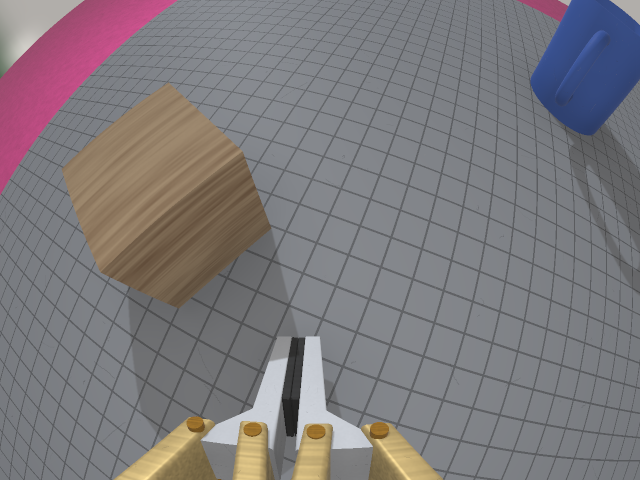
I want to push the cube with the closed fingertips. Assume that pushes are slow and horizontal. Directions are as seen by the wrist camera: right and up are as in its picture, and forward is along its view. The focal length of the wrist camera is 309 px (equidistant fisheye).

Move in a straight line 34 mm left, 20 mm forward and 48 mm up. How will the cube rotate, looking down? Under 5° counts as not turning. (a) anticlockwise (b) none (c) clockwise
a
